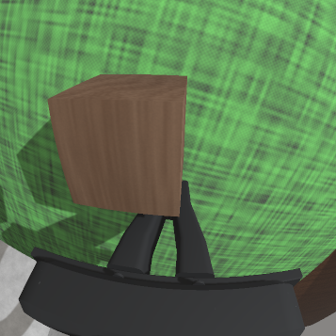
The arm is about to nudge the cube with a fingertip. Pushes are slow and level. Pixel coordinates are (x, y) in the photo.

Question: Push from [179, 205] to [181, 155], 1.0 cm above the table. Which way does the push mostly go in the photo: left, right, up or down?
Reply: up

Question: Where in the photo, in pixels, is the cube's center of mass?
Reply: [131, 135]

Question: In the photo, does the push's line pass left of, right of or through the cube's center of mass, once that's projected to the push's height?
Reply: Right of it

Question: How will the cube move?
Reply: It slides, and turns counterclockwise by about 10° (seen from above).
